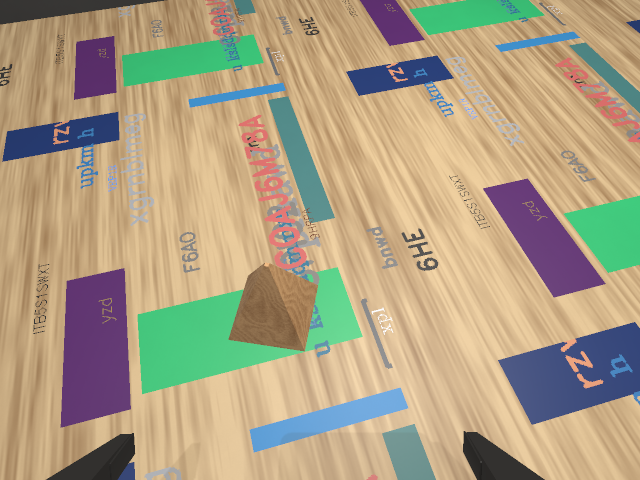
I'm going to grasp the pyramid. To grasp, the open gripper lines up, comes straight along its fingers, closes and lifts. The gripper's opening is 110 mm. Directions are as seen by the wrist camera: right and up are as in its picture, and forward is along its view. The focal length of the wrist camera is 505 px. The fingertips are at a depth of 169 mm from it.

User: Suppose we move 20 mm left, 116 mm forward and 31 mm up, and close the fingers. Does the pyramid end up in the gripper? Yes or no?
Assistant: No
